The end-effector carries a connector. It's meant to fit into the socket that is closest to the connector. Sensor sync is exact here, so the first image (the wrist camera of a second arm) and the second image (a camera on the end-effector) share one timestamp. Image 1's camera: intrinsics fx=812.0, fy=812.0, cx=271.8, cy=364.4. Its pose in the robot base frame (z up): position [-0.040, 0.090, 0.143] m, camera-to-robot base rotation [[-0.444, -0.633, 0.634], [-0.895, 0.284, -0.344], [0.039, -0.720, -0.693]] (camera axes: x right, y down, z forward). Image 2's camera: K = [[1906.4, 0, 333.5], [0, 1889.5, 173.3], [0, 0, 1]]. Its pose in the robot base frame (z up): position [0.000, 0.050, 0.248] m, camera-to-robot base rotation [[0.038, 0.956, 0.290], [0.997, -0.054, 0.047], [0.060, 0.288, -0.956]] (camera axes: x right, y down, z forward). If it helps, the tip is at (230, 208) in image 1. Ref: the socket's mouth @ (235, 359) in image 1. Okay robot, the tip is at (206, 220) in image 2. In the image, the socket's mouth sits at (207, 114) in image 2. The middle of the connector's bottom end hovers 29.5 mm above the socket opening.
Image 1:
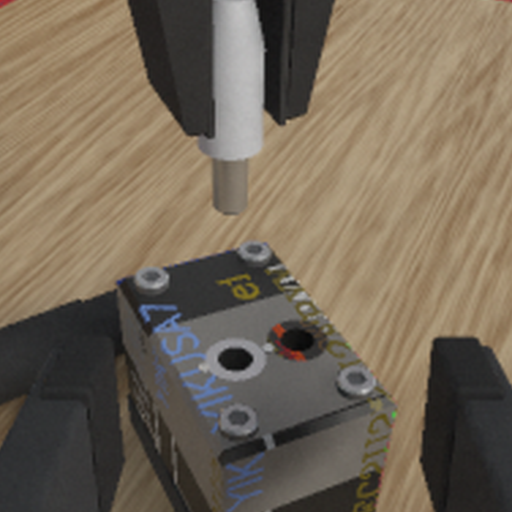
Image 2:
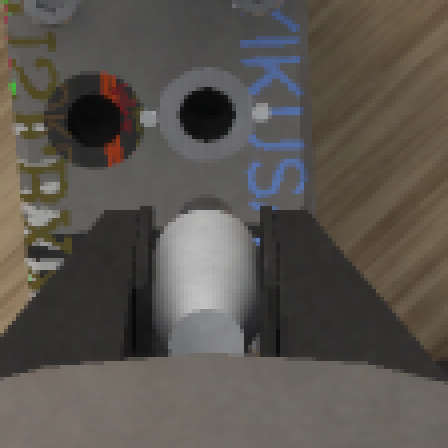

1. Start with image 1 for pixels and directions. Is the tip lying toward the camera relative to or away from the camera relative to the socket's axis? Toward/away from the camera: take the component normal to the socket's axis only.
away
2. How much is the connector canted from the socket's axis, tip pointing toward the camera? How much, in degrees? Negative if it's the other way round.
0
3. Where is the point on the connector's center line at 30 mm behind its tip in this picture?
(229, 8)
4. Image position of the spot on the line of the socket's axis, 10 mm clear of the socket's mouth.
(235, 316)
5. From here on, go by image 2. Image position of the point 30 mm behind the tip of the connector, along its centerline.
(206, 335)
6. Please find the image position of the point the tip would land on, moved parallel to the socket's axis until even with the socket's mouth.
(207, 138)
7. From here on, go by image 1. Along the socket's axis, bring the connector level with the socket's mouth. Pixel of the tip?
(229, 349)
